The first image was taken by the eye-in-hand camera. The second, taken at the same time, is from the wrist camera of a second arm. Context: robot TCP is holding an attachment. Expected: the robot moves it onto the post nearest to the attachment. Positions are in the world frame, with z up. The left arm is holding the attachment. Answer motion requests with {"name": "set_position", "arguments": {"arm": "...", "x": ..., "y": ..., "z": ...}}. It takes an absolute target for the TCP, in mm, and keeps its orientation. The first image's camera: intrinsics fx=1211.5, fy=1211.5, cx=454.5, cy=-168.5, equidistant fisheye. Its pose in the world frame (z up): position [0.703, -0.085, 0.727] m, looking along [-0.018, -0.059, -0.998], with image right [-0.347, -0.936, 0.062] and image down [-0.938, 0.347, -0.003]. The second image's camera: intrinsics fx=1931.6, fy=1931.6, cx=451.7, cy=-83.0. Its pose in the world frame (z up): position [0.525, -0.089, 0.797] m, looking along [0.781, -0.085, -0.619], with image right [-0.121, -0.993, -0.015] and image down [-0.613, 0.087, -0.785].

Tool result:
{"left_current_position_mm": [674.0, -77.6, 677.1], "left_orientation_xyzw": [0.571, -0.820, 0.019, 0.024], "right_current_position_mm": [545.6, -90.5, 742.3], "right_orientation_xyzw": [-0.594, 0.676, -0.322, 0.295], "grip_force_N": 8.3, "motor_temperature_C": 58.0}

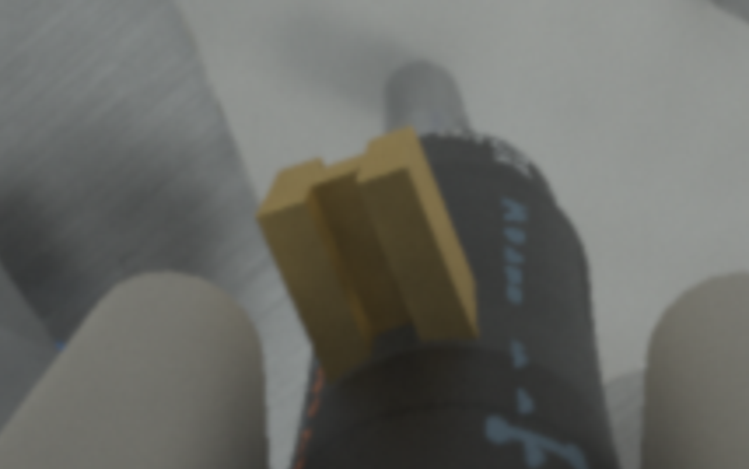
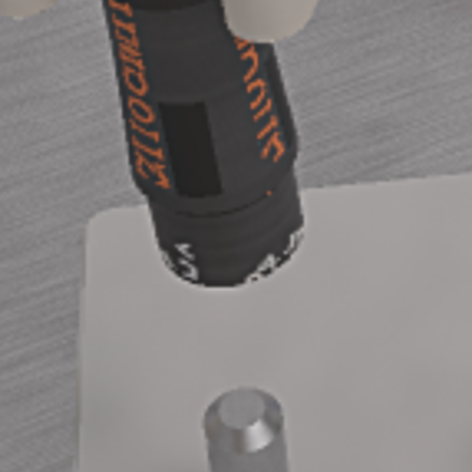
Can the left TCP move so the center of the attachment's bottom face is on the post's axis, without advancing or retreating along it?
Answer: {"name": "set_position", "arguments": {"arm": "left", "x": 672.2, "y": -76.3, "z": 677.1}}
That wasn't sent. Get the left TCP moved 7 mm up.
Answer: {"name": "set_position", "arguments": {"arm": "left", "x": 674.0, "y": -77.6, "z": 684.1}}
